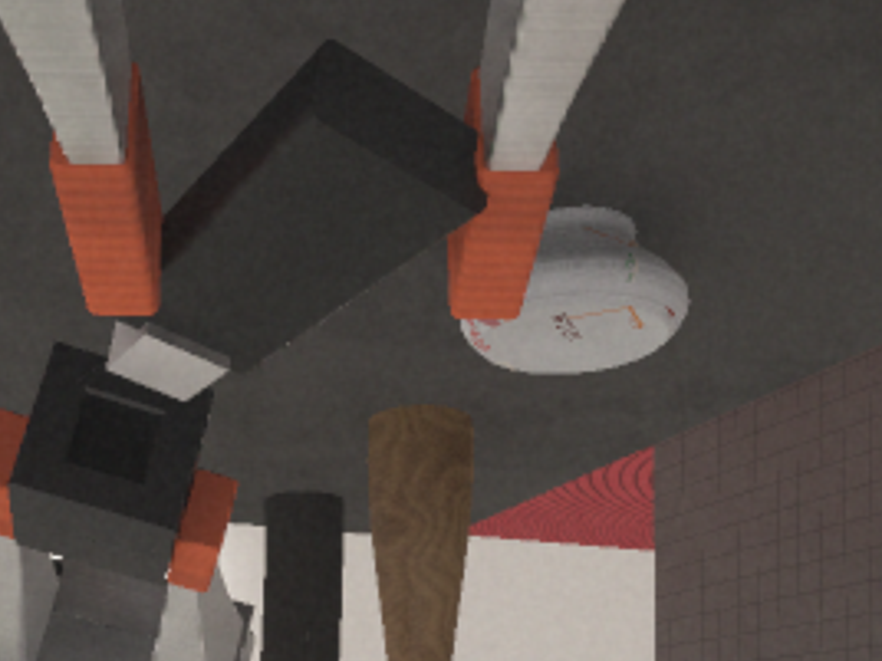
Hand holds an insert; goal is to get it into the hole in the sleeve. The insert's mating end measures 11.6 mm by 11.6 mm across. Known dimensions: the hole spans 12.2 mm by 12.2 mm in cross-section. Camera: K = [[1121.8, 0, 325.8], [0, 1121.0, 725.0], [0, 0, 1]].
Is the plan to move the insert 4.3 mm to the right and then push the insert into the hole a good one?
Not yet. That move goes the wrong way. Tilt the insert's back end 20.2° to the left and 8.3° away from the viewer, pivoting on its leading end. Turn it 5.5° clockwise, as seen from its back end. Move the insert 4.3 mm to the left. Then push it straight in.
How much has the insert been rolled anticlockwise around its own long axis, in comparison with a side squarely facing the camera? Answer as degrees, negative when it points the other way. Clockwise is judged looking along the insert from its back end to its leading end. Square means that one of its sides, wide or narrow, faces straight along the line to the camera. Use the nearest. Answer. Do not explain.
33.0
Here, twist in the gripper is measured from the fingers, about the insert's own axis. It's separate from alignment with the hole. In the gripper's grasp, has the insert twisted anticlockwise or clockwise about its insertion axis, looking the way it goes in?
Clockwise
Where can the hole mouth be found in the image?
(114, 435)
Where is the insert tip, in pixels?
(152, 347)
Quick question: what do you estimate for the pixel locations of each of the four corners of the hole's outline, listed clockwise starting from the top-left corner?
(86, 390), (161, 413), (142, 480), (65, 457)
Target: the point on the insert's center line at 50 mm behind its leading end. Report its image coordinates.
(355, 174)
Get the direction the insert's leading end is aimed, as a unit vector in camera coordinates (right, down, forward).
[-0.53, 0.05, 0.85]
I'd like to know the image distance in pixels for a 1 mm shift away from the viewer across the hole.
5.8
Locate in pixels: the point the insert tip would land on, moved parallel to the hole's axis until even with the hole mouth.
(141, 441)
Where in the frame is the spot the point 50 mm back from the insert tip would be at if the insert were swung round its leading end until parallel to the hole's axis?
(187, 52)
